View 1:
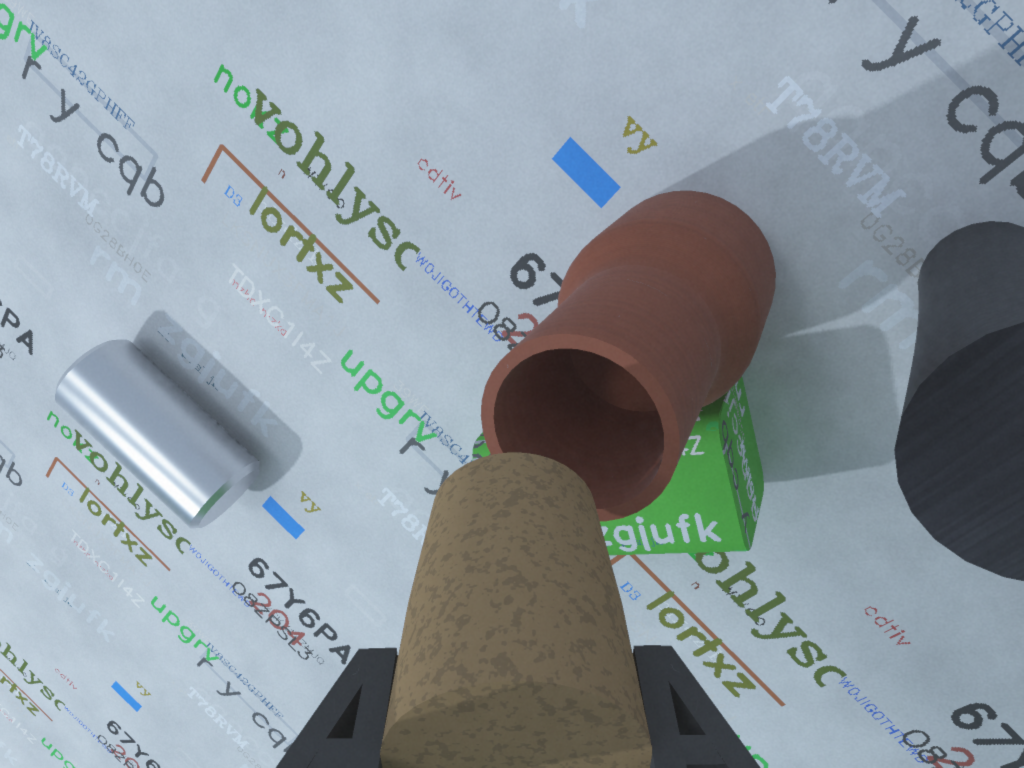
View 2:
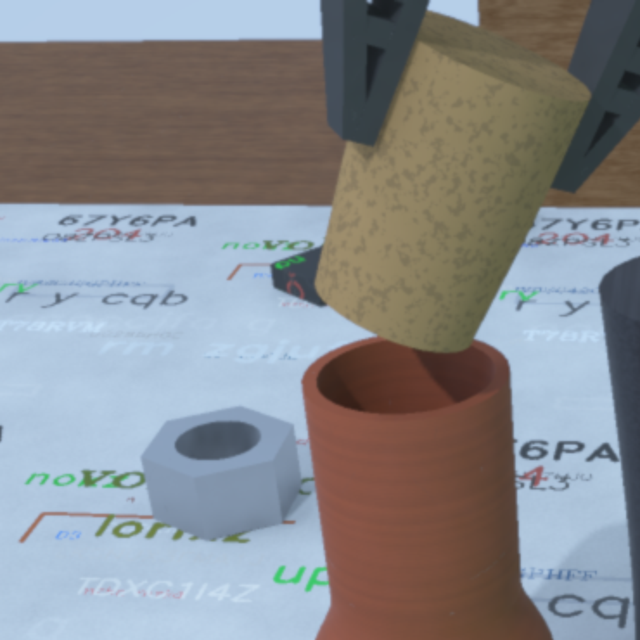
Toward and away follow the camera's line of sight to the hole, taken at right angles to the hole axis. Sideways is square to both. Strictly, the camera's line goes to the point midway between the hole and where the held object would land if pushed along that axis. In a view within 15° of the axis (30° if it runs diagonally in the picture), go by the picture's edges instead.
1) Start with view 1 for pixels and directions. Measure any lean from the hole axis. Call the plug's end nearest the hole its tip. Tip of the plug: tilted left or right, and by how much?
Left by 24°

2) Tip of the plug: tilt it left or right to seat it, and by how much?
Right by 24°

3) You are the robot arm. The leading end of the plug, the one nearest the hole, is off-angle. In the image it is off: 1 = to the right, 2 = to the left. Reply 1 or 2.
2

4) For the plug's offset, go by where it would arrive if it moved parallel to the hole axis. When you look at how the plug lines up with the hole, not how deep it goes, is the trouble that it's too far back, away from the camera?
Yes
